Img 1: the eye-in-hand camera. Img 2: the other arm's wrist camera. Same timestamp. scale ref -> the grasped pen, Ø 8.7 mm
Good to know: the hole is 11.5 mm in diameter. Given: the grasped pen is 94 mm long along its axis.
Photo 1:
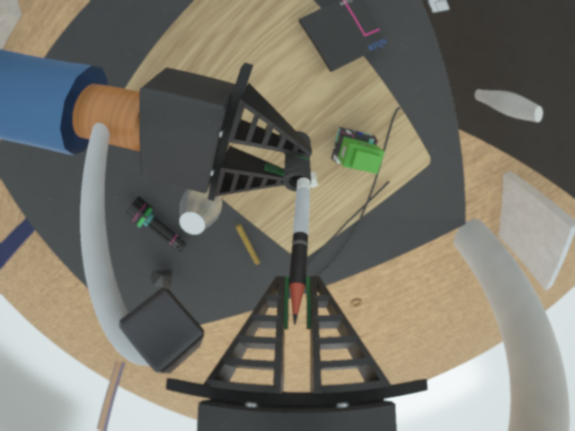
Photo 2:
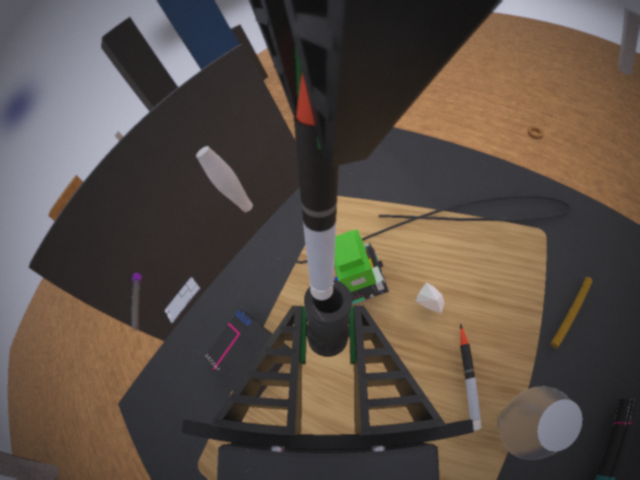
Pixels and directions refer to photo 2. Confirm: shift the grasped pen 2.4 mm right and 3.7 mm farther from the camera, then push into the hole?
Not yet. That move goes the wrong way. Swing the grasped pen's back end 4 deg farther from the camera, pivoting on its leading end. Shift the grasped pen 2.4 mm right and 3.7 mm closer to the camera. Then slide it straight in.
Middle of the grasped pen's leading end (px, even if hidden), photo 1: [303, 181]
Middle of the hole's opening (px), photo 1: [297, 182]
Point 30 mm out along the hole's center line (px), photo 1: [297, 217]
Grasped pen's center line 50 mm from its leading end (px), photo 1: [300, 244]
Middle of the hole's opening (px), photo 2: [328, 299]
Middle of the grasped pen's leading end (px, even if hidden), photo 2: [321, 290]
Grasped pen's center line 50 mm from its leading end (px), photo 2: [319, 204]
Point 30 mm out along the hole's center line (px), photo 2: [328, 254]
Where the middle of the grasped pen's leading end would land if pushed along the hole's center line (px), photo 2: [321, 291]
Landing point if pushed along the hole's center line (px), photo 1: [303, 181]

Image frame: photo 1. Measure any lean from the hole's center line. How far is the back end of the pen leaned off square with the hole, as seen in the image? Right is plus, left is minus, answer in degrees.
-3°

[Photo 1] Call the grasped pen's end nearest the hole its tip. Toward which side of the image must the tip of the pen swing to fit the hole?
Left
